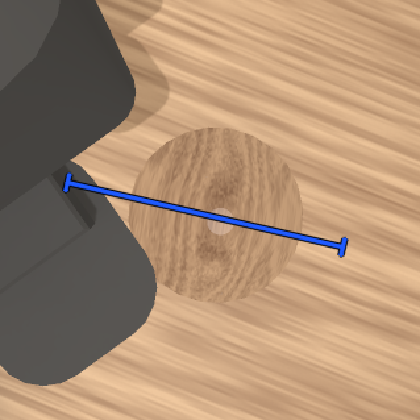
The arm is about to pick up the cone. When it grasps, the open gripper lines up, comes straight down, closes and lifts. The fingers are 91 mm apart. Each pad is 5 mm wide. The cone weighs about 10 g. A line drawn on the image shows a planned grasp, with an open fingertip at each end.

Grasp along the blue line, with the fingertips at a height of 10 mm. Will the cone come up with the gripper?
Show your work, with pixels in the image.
Open fingertips: (67, 182) and (342, 247)
Way in: clear.
The fingers overlap it by 5 mm from their tips.
They meet a corner or a slope.
That's too steep for friction to hold.
Answer: No.
